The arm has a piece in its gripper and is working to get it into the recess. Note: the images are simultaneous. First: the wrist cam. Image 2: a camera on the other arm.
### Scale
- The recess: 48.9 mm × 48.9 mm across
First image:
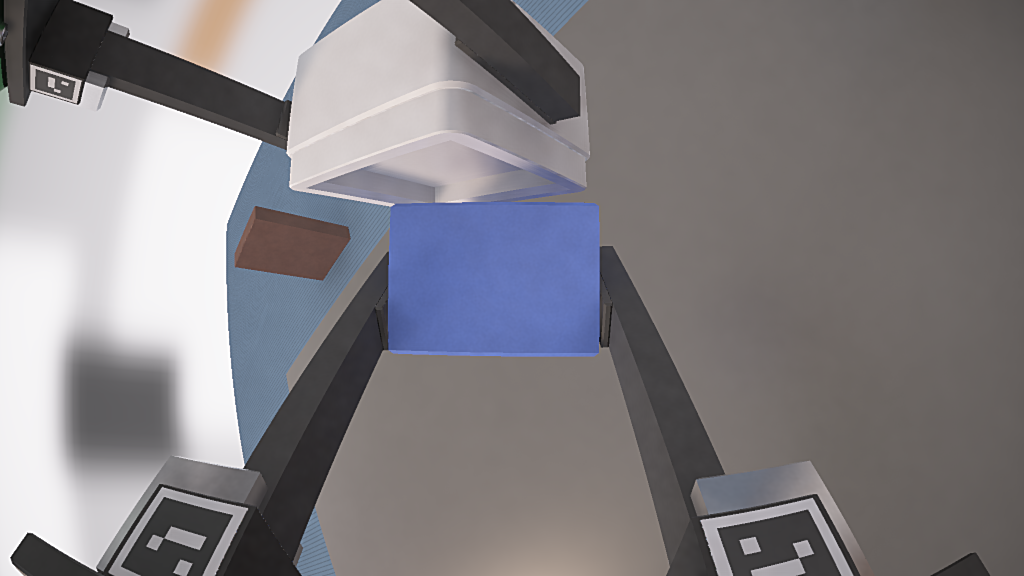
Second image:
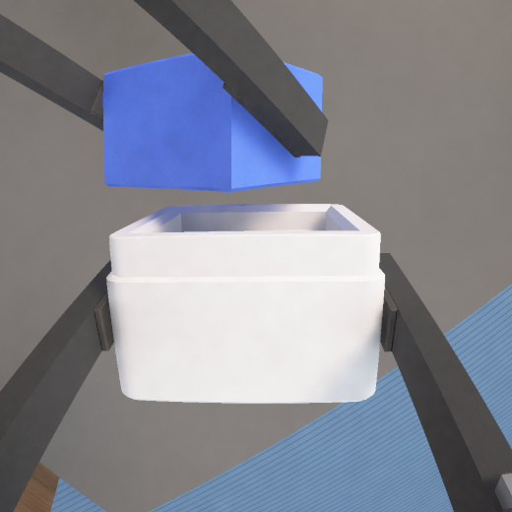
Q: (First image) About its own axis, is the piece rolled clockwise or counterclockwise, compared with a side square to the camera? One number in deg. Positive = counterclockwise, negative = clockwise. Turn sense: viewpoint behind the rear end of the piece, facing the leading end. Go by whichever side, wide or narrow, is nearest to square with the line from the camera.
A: 3

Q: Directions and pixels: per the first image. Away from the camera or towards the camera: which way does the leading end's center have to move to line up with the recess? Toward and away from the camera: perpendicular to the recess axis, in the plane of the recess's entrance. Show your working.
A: The first image: leading end at (499, 219), recess at (440, 186)
The second image: leading end at (215, 181), recess at (248, 215)
Let g be the gap along the axis, d the offset away from the first image's camera, and s the offset to the right in the first image
s ≈ 16.2 mm
In the first image it looks 9.2 mm out along the axis: 0.97 g + 0.24 d - 0.02 s = 9.2
In the second image it looks -10.0 mm across the axis (right is positive): 0.66 d - 0.75 s = -10.0
Solving: g = 9.0 mm, d = 3.3 mm
Final answer: towards

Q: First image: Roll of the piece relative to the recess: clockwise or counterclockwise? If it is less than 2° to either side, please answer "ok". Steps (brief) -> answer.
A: Across its leading end, its midline runs from (418, 220) to (581, 220)
Matched to the recess, that would run from (437, 226) to (574, 211)
So it's rolled about 31° clockwise
Final answer: clockwise

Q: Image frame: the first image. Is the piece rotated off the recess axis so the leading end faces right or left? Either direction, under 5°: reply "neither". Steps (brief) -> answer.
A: Leading end at (499, 219)
30 mm back along its center line: (498, 327)
If it were straight, that would be at (501, 327)
The difference has a component of 3.0 px left
At about 3.63 px/mm, that's 3.0 / 3.63 = 0.8 mm
Its rear end leans asin(0.8 / 30) = 2° that way, so its leading end points right
Final answer: neither
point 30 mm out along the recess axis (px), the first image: (440, 296)
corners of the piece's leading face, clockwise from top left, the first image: (395, 203), (594, 202), (573, 232), (433, 231)
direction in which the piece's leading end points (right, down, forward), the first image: [0.01, -1.00, 0.02]
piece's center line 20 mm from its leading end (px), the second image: (215, 117)
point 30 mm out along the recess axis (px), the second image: (247, 108)
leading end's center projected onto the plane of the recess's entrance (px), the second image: (216, 210)
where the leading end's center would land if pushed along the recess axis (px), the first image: (498, 188)

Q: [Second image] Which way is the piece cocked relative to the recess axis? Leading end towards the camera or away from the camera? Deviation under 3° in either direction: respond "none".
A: none
